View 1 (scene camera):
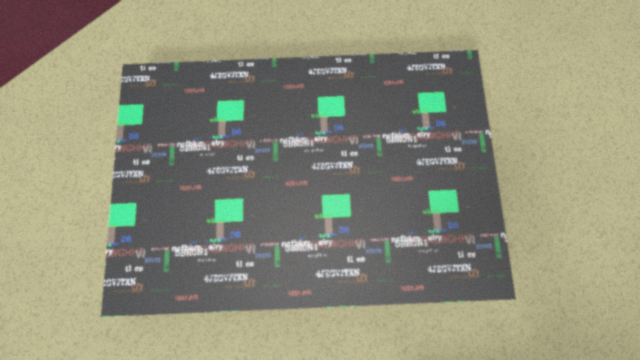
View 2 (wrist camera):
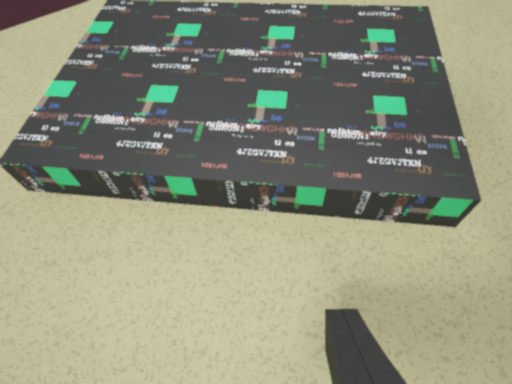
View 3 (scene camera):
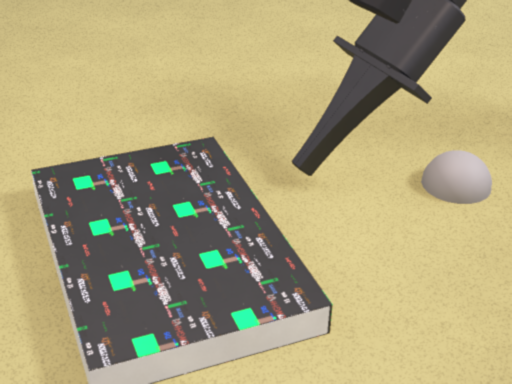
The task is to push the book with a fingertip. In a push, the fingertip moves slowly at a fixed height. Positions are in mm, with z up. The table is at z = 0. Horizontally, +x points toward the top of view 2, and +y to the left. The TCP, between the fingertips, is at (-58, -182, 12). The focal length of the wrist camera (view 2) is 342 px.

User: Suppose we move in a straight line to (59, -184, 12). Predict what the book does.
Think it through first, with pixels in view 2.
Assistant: The push goes from (340, 327) to (315, 104).
In view 2, it goes mostly up.
The center of mass is at (245, 90).
The push's line passes right of the center of mass.
Pushing up, right of the center of mass, turns it counterclockwise.
Answer: It slides, and turns counterclockwise by about 20° (seen from above).
